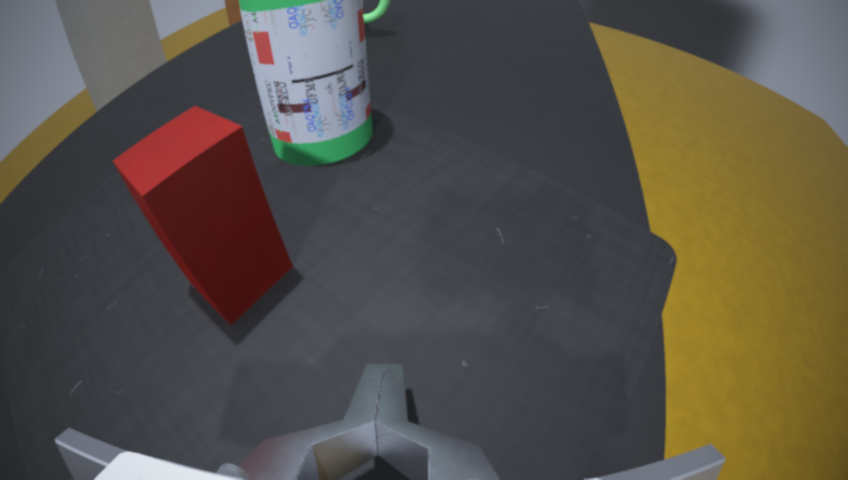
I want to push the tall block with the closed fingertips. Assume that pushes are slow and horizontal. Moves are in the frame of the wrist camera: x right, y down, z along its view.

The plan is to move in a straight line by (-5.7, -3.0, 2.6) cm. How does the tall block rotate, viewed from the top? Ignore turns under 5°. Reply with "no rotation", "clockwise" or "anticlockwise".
no rotation
